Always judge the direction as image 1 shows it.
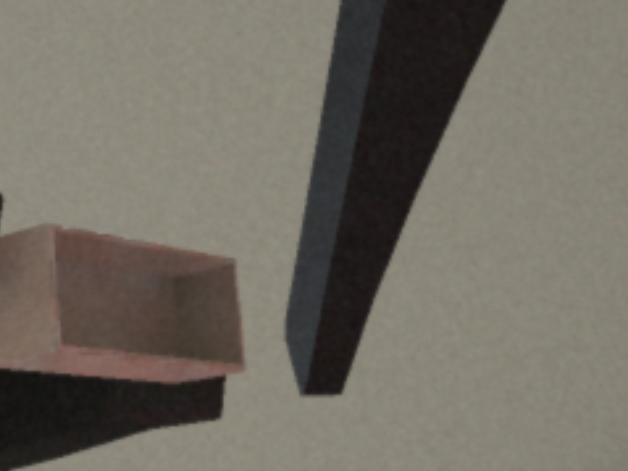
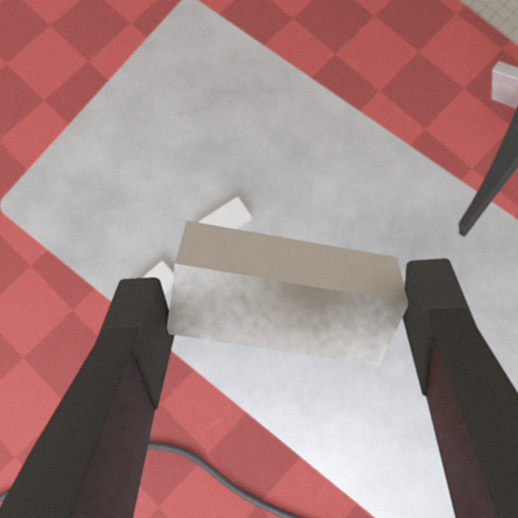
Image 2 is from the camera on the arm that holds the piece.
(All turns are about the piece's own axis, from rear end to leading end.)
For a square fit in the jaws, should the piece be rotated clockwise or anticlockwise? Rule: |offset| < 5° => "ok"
clockwise
